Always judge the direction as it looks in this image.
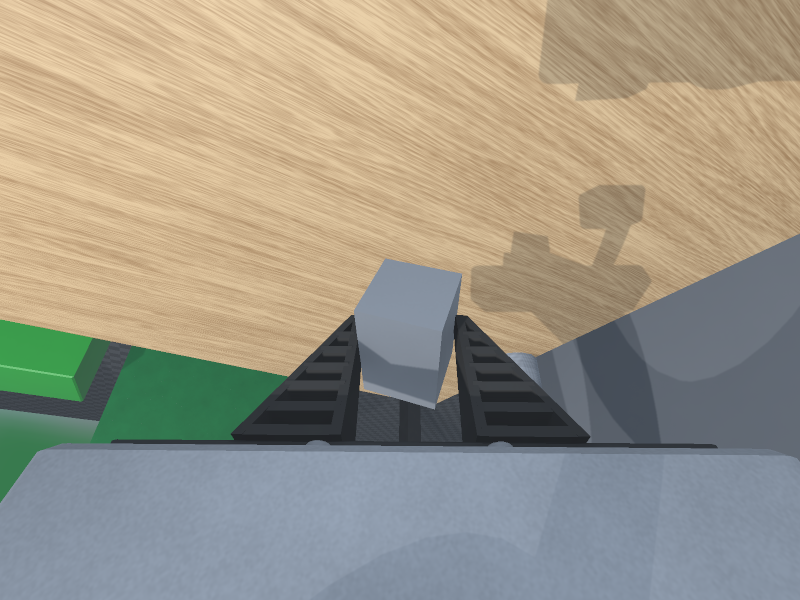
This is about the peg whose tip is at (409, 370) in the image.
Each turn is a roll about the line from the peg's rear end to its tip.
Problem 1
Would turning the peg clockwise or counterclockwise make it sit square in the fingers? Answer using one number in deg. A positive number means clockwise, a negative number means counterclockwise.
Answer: -18
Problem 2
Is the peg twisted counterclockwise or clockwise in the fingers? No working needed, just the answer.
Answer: Clockwise
